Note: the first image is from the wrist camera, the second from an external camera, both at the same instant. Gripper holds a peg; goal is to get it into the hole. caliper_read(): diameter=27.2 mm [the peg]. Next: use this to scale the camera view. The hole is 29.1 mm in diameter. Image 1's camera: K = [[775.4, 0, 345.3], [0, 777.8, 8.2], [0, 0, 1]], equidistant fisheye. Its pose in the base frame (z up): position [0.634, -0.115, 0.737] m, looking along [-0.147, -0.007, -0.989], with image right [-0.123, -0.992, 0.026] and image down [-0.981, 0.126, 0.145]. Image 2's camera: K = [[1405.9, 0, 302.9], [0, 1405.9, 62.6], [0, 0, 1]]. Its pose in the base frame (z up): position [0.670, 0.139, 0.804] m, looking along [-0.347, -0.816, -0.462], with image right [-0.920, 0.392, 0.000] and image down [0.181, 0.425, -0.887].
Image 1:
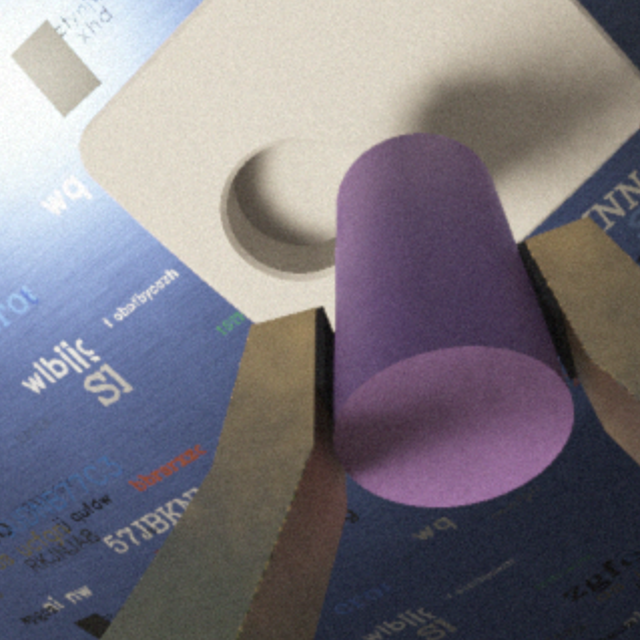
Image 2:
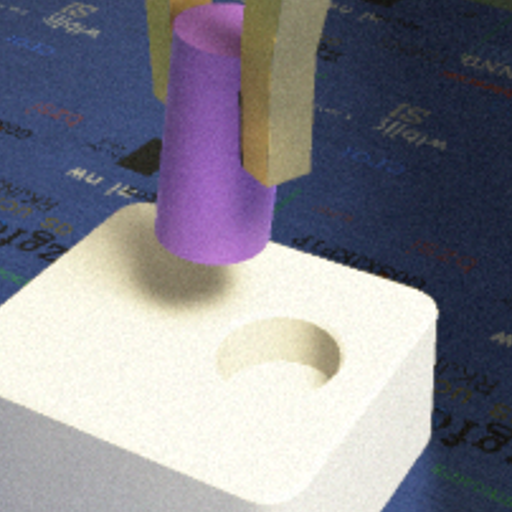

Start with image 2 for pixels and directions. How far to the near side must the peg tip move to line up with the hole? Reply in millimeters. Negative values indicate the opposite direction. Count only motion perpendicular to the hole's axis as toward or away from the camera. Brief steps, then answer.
Image 2: tip at (211, 231), hole at (278, 351)
Image 1: tip at (416, 205), hole at (298, 212)
Let g be the gap along the axis, d the offset away from image 2's camera, and s the offset to the right in image 2
s ≈ -14.9 mm
In image 2 it looks 28.0 mm out along the axis: 0.78 g + 0.63 d + 0.02 s = 28.0
In image 1 it looks 19.8 mm across the axis (right is positive): 0.99 d - 0.13 s = 19.8
Solving: g = 21.7 mm, d = 18.0 mm
So: +18.0
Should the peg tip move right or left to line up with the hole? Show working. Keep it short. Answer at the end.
Tip at (211, 231), hole at (278, 351)
Gap along the axis ≈ 21.8 mm
Pushed straight in, it lands at (214, 306)
Its miss has a component of 62.7 px left
Scale that way ≈ 4.21 px/mm
Offset = 62.7 / 4.21 = 14.9 mm
So: Right
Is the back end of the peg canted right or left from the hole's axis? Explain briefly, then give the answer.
Tip at (211, 231)
50 mm back along its center line: (233, 42)
If it were straight, that would be at (205, 42)
The difference has a component of 28.7 px right
At about 4.56 px/mm, that's 28.7 / 4.56 = 6.3 mm
Its back end leans asin(6.3 / 50) = 7° that way, so its tip points left
So: Right
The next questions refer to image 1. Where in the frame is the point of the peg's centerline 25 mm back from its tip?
(431, 292)
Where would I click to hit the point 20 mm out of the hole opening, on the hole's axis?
(294, 257)
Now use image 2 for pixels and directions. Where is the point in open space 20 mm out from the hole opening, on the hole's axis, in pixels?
(277, 281)
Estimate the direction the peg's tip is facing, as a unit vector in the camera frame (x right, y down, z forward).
[-0.13, 0.89, 0.44]
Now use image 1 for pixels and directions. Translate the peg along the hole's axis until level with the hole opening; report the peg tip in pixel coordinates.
(403, 162)
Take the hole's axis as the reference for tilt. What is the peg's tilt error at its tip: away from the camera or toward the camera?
The tip is off by 7° toward the camera.
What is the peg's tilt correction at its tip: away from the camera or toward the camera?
The tip needs 7° away from the camera.
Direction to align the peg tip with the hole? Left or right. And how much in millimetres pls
21.6 mm left
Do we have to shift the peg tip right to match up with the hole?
No
